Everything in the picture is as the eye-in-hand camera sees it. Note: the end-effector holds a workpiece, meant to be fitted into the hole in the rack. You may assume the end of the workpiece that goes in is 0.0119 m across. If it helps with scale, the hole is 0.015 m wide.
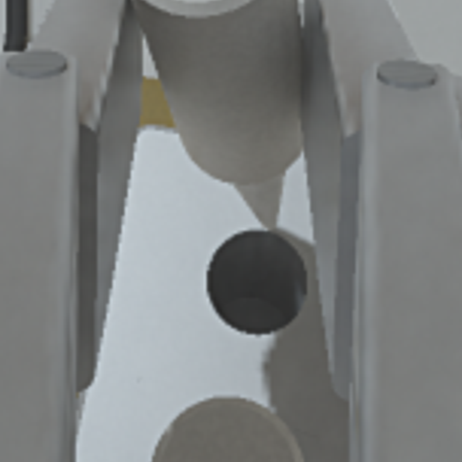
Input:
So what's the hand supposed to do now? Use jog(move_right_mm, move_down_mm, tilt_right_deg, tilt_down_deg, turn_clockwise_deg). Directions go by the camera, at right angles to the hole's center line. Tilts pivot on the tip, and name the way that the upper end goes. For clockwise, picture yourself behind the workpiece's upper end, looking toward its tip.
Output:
jog(-1.9, 7.6, 6, 1, 0)
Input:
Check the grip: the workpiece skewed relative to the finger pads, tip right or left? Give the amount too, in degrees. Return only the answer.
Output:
Right, 6 degrees
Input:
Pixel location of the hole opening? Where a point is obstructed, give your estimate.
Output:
(256, 281)
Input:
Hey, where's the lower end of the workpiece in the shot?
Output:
(269, 222)
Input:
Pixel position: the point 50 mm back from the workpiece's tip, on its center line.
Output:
(240, 97)
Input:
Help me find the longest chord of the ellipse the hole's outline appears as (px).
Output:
106 px
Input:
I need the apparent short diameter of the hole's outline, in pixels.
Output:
100 px
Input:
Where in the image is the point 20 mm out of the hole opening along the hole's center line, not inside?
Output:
(261, 244)
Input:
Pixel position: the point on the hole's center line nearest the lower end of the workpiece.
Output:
(257, 275)
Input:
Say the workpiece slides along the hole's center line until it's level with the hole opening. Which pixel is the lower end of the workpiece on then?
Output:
(268, 228)
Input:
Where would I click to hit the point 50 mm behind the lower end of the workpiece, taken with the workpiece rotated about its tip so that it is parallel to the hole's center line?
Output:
(285, 101)
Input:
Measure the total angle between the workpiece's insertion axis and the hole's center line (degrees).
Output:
6 degrees
